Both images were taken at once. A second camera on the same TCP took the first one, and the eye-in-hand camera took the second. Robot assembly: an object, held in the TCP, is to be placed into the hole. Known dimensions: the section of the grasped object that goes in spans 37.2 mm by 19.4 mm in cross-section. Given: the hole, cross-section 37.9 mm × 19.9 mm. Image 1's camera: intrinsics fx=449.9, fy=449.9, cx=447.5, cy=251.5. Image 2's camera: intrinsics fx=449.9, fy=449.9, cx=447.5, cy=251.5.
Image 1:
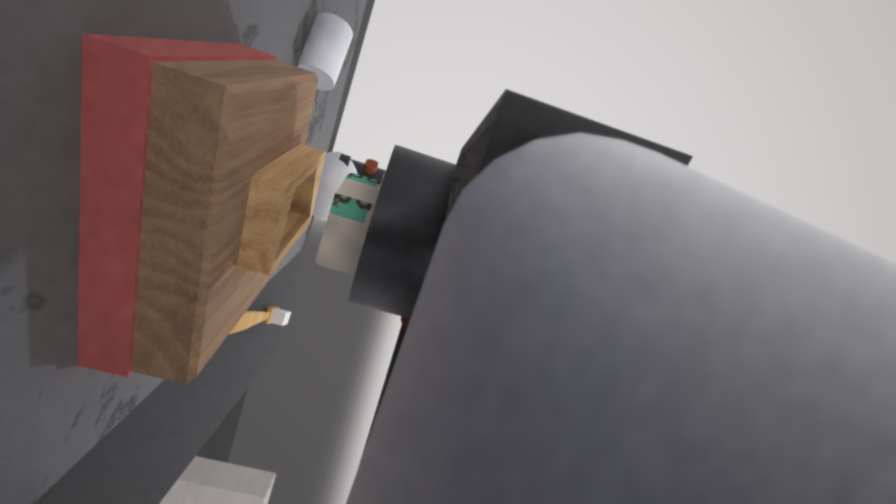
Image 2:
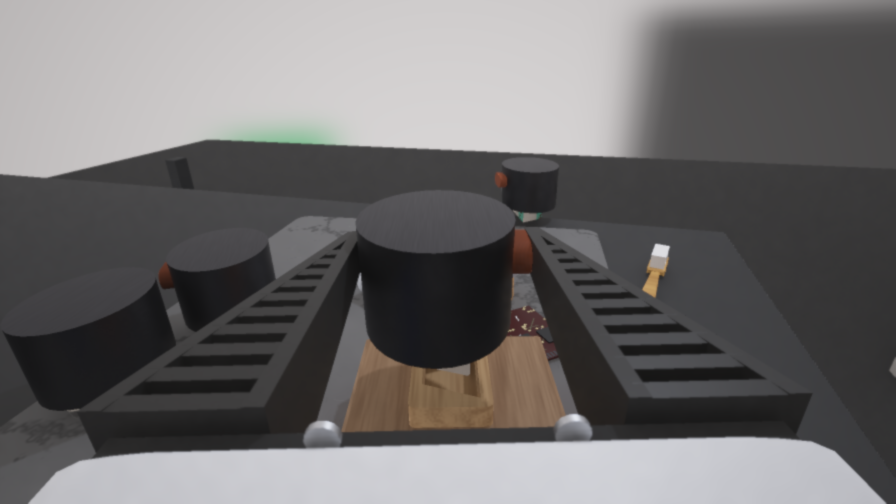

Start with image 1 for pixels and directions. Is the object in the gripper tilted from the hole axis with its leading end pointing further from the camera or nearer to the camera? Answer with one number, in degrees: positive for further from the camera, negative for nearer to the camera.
-1

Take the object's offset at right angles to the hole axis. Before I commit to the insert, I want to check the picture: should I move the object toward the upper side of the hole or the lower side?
Move it toward the lower side in the picture.

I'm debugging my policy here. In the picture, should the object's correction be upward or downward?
Downward

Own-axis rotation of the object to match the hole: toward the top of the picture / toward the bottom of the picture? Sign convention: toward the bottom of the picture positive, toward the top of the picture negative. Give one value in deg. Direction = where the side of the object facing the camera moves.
-1

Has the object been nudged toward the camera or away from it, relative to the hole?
Toward it

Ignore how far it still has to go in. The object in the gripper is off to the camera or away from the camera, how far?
To the camera, 5 mm.
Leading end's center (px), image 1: x=335, y=210
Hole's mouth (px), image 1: x=300, y=207
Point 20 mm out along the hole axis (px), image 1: x=362, y=225
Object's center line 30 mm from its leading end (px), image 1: x=428, y=238
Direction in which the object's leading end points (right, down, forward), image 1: [-0.95, -0.28, -0.16]
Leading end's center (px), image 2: x=439, y=343
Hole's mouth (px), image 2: x=450, y=362
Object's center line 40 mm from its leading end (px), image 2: x=436, y=238
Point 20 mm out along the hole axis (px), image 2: x=449, y=316
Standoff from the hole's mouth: 11 mm
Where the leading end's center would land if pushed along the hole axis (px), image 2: x=439, y=368
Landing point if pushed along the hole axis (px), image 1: x=299, y=199

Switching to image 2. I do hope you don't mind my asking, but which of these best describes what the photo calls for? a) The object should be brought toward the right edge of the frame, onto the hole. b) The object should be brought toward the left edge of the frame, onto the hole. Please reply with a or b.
a

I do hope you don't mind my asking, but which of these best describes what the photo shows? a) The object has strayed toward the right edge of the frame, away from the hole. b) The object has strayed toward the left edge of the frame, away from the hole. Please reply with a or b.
b

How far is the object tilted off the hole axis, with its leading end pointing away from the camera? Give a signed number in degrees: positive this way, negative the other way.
-1
